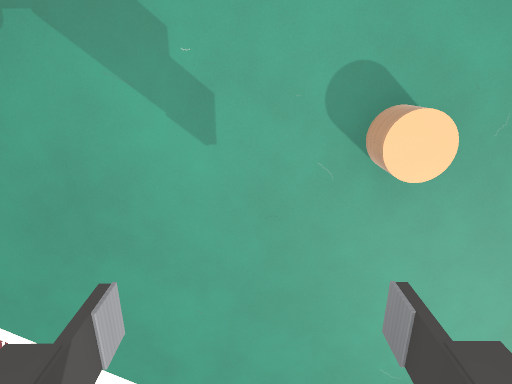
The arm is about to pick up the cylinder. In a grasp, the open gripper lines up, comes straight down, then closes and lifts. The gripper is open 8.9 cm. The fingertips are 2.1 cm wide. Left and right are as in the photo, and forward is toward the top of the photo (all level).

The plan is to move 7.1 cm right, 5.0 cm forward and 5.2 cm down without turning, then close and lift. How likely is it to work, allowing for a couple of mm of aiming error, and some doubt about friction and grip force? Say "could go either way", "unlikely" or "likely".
likely
